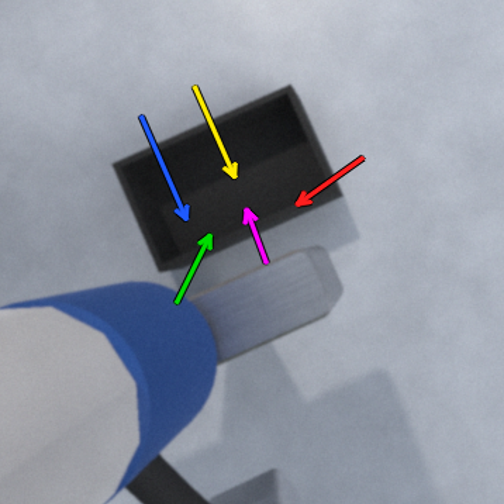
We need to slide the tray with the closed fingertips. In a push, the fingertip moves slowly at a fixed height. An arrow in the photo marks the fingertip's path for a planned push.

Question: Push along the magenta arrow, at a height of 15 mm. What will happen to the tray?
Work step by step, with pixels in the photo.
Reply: The push goes from [266, 262] to [246, 210].
In the photo, it goes mostly up.
The center of mass is at [235, 181].
The push's line passes through the center of mass.
Pushing up, through the center of mass, slides it with almost no turn.
Answer: It slides along with almost no turn.
